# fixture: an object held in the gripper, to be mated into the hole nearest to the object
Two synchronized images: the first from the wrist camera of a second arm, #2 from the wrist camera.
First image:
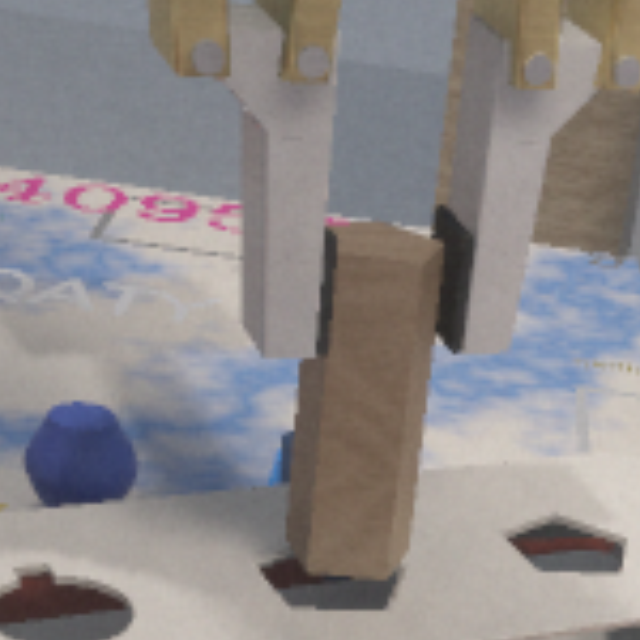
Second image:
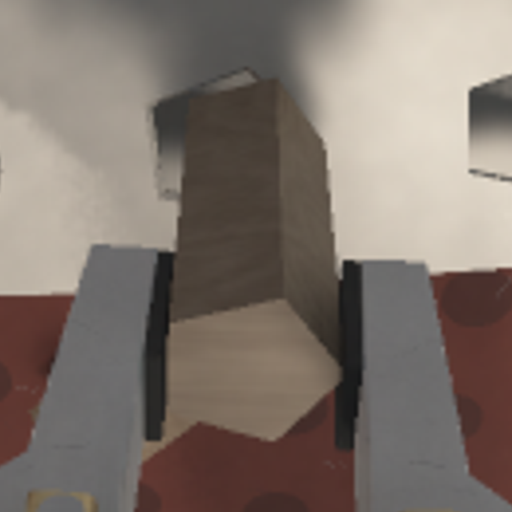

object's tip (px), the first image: x=346, y=553
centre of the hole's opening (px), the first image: x=331, y=575
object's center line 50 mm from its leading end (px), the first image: x=376, y=271
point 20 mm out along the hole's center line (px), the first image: x=341, y=470
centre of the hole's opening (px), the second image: x=226, y=147
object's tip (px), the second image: x=249, y=140
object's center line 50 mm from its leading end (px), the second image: x=248, y=346
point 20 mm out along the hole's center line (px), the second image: x=221, y=221
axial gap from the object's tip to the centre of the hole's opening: 2.6 mm
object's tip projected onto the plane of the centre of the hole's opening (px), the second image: x=250, y=131
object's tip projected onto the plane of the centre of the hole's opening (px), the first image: x=345, y=566
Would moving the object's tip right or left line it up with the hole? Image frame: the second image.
left
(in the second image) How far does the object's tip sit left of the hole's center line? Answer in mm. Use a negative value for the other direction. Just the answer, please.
-3.5
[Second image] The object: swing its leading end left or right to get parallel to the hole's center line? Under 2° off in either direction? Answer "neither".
neither
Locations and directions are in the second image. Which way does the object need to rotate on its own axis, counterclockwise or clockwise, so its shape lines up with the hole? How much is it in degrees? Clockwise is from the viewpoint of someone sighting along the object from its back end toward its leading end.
counterclockwise, 7°
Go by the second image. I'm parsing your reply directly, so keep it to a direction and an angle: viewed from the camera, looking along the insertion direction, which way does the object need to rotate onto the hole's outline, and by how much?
counterclockwise 7°
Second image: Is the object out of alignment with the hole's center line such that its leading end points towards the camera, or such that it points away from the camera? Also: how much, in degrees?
away, 2°
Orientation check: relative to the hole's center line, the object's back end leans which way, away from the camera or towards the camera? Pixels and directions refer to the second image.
towards
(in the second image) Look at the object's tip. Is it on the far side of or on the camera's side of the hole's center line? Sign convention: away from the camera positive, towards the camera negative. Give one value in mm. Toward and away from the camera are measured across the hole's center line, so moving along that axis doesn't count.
-3.1
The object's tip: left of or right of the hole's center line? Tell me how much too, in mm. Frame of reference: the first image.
right, 2.2 mm
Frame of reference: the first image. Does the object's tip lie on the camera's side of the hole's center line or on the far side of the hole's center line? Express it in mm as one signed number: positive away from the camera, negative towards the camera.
+4.1
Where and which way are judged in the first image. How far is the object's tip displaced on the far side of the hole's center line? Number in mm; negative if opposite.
+4.1
